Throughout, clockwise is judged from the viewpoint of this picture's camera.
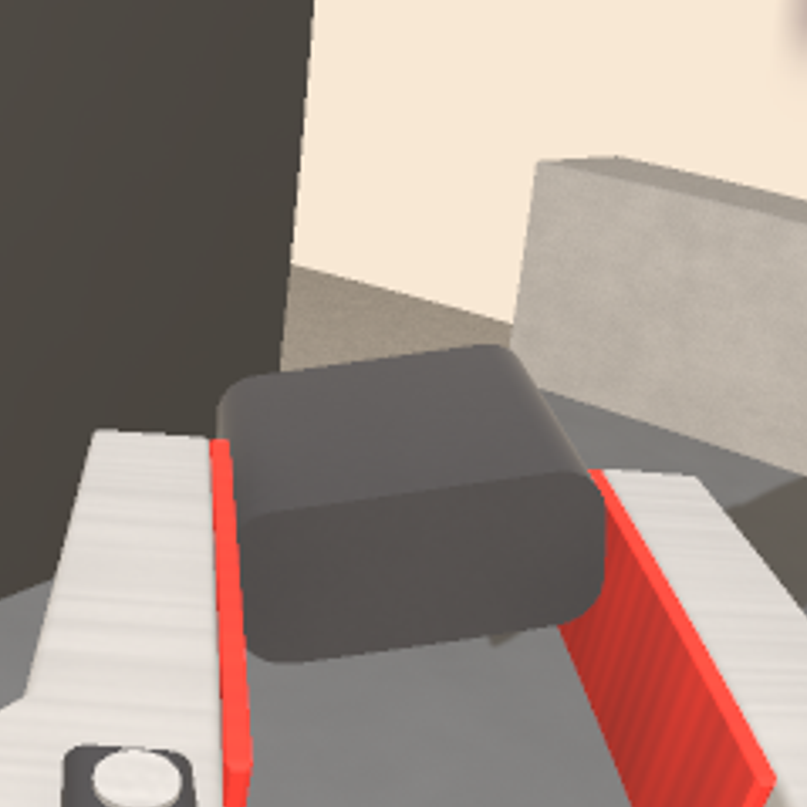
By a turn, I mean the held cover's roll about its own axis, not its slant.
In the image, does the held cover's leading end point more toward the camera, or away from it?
away
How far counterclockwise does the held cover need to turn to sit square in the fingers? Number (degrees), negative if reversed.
-13.7
